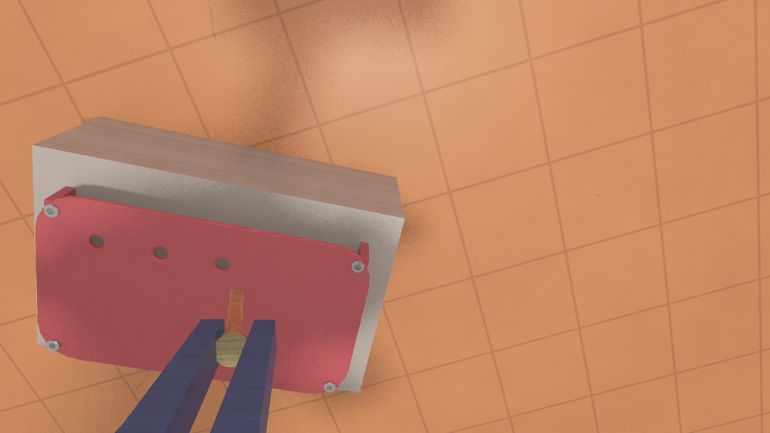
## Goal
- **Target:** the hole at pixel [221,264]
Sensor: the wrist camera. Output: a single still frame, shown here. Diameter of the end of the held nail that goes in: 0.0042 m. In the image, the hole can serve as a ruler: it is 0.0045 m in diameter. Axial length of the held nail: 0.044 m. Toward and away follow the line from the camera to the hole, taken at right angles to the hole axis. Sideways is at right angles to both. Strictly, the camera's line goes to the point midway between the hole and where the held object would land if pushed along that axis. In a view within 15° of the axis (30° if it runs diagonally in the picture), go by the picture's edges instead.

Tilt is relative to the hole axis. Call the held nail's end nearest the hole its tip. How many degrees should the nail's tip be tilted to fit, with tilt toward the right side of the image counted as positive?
6.2°

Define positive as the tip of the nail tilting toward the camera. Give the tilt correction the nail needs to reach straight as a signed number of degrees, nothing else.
13.0

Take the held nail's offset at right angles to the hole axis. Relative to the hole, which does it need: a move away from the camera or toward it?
toward

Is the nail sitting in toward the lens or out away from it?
out

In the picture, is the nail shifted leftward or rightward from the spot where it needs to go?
It's shifted rightward.

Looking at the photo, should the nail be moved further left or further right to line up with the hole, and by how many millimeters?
Further left, 7.5 mm
